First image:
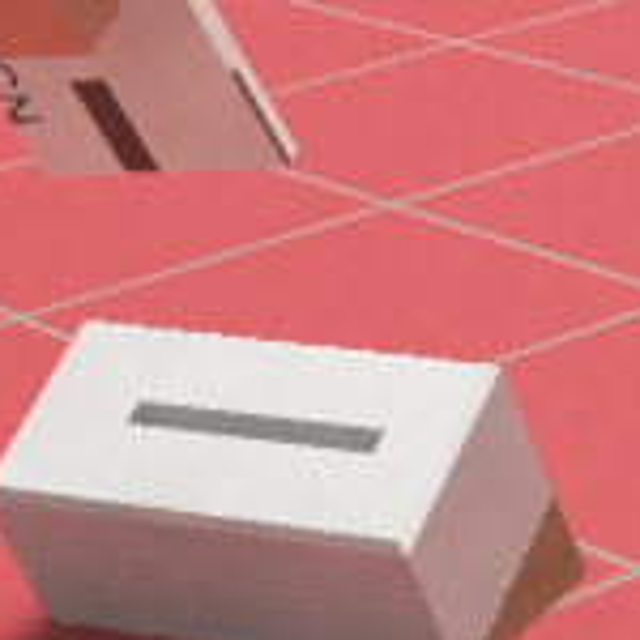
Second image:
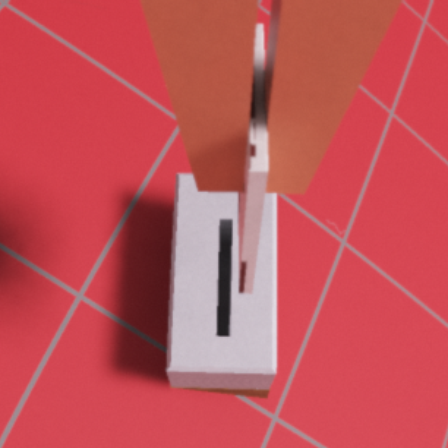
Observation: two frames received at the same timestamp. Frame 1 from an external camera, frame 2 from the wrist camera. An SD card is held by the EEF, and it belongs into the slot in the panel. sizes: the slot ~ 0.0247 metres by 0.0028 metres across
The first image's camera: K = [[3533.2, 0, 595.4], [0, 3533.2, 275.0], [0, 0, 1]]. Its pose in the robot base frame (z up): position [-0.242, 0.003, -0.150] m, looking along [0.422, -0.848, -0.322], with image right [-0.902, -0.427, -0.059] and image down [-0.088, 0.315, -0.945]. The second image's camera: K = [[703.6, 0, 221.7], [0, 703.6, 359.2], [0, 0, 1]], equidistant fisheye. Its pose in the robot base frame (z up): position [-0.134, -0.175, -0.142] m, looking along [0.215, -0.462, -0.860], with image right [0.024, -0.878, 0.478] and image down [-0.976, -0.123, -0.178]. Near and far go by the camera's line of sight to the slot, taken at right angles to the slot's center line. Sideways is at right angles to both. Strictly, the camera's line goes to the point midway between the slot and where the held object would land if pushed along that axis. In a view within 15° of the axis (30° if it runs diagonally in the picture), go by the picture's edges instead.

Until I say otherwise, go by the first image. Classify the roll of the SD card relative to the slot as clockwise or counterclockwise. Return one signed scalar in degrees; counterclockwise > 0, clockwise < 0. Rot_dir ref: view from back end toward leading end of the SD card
1
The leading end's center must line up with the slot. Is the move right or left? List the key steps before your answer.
Leading end at (170, 164), slot at (254, 426)
Gap along the axis ≈ 29.2 mm
Pushed straight in, it lands at (283, 405)
Its miss has a component of 35.5 px right
Scale that way ≈ 11.69 px/mm
Offset = 35.5 / 11.69 = 3.0 mm
Answer: left
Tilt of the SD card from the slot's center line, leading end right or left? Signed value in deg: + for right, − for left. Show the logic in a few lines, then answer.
Leading end at (170, 164)
10 mm back along its center line: (114, 74)
If it were straight, that would be at (128, 74)
The difference has a component of 12.5 px left
At about 12.77 px/mm, that's 12.5 / 12.77 = 1.0 mm
Its back end leans asin(1.0 / 10) = 6° that way, so its leading end points right
Answer: 6
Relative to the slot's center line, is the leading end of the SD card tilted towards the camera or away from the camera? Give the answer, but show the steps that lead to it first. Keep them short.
If it were straight, the SD card would be seen about 51° from end-on
It's seen about 57° from end-on
Its back end leans 57 - 51 = 6° away from the camera, so its leading end points towards the camera
Answer: towards
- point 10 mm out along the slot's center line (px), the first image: (216, 347)
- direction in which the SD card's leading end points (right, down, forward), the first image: [0.37, 0.69, 0.62]
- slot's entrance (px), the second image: (224, 276)
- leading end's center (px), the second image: (244, 225)
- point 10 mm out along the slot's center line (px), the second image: (225, 258)
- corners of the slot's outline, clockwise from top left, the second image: (219, 218), (232, 219), (230, 336), (216, 336)
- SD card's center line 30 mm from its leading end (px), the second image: (255, 100)
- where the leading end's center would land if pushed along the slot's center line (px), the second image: (238, 284)
